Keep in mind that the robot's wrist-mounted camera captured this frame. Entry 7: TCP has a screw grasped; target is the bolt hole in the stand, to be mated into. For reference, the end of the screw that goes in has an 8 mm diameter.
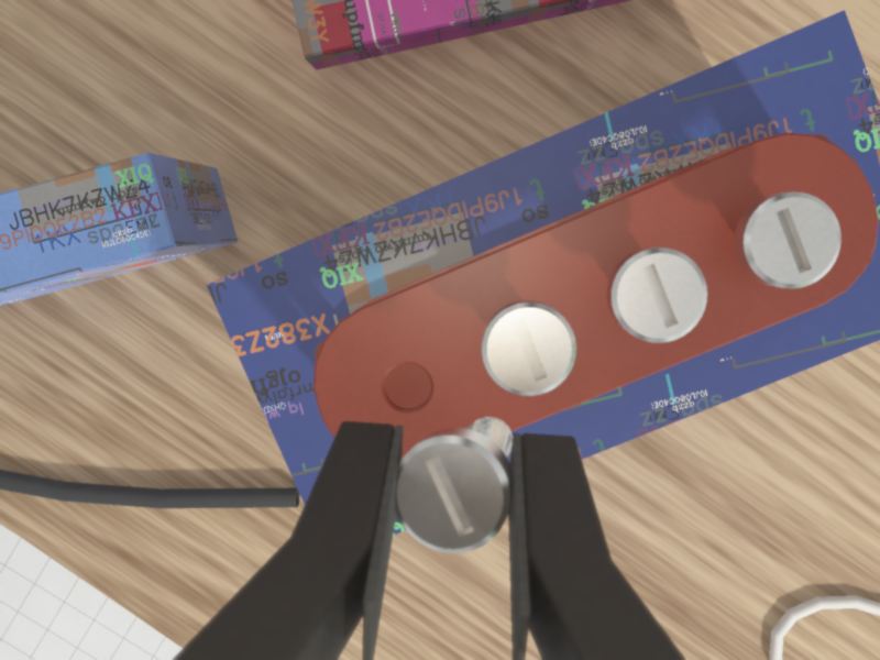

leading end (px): [489, 440]
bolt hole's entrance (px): [407, 387]
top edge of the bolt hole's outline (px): [407, 364]
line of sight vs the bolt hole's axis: 11 degrees
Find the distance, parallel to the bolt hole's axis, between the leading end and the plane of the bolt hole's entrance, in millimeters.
Can't tell exactly when looking along the axis: roughly 11 to 28 mm. A side view would settle it.
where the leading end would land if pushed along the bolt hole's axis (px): [487, 420]
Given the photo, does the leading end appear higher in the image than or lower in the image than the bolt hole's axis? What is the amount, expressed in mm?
6 mm lower
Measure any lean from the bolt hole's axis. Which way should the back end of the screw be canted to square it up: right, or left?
It should be canted right.
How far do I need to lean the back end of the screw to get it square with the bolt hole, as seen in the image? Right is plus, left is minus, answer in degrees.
9°
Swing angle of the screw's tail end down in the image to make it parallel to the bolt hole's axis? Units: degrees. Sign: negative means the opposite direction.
+1
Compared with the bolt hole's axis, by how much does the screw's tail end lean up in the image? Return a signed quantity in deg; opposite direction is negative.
+1
